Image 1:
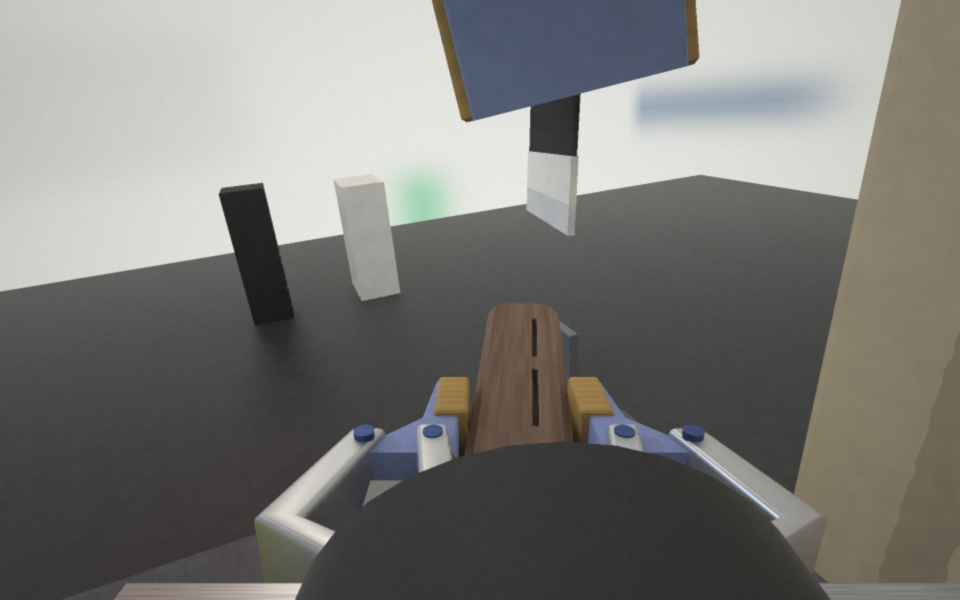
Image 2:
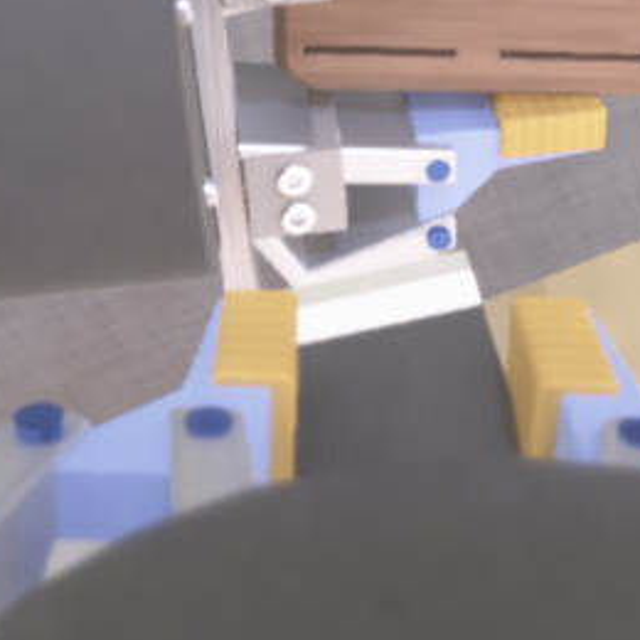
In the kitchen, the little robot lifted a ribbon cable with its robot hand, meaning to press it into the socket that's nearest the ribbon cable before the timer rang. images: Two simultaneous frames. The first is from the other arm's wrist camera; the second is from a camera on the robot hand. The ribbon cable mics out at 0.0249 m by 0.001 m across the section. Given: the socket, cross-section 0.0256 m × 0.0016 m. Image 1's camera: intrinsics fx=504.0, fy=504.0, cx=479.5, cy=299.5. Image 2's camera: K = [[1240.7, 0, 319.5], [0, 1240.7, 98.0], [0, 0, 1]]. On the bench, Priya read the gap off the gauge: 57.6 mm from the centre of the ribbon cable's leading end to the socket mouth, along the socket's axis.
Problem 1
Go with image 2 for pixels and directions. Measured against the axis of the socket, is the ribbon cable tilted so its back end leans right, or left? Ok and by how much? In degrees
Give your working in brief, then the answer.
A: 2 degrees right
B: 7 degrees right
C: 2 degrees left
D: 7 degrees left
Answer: Leading end at (368, 274)
20 mm back along its center line: (393, 388)
If it were straight, that would be at (373, 389)
The difference has a component of 20.7 px right
At about 8.86 px/mm, that's 20.7 / 8.86 = 2.3 mm
Its back end leans asin(2.3 / 20) = 7° that way, so its leading end points left
=> B
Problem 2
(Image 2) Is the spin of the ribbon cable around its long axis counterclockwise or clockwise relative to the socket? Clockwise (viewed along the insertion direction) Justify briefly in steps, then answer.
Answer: Across its leading end, its midline runs from (273, 295) to (464, 252)
Matched to the socket, that would run from (271, 279) to (464, 269)
So it's rolled about 13° counterclockwise
=> counterclockwise
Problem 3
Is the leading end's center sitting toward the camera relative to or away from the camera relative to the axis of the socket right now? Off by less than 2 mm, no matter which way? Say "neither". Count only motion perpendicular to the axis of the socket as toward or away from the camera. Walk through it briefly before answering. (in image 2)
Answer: Image 2: leading end at (368, 274), socket at (379, 52)
Image 1: leading end at (546, 220), socket at (536, 487)
Let g be the gap along the axis, d the offset away from image 2's camera, and s the offset to the right in image 2
s ≈ -3.1 mm
In image 2 it looks 27.9 mm out along the axis: 0.5 g + 0.87 d + 0.01 s = 27.9
In image 1 it looks 38.7 mm out along the axis: 0.71 g + 0.1 d + 0.7 s = 38.7
Solving: g = 57.7 mm, d = -1.1 mm
=> neither
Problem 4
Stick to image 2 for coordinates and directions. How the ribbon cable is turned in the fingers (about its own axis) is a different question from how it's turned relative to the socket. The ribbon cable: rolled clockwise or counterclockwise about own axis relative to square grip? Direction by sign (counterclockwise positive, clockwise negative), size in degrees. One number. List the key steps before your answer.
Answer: Across its leading end, its midline runs from (273, 295) to (464, 252)
Square in the fingers, that would run from (271, 279) to (464, 269)
So it's rolled about 13° counterclockwise
=> 13
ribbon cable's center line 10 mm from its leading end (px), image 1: (549, 153)
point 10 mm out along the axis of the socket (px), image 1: (538, 449)
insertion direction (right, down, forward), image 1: [0.01, 0.91, 0.42]
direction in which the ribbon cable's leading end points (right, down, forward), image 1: [0.00, 0.95, 0.31]
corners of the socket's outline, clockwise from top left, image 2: (302, 46), (456, 50), (456, 58), (302, 54)
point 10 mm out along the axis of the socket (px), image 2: (381, 83)
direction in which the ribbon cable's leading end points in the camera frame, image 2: [-0.11, -0.53, 0.84]
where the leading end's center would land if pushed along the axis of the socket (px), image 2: (360, 48)
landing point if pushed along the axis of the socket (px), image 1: (533, 498)
